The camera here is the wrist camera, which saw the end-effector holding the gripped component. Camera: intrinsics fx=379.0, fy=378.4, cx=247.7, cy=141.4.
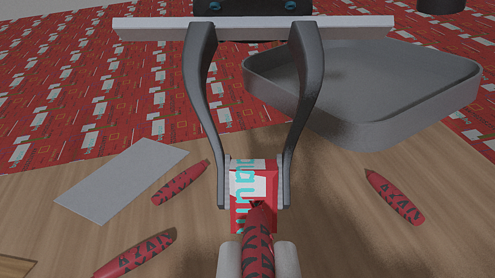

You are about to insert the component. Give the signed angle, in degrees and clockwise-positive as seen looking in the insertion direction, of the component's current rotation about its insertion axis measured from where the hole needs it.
-25°

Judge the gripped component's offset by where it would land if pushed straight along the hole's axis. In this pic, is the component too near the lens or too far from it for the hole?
Too near
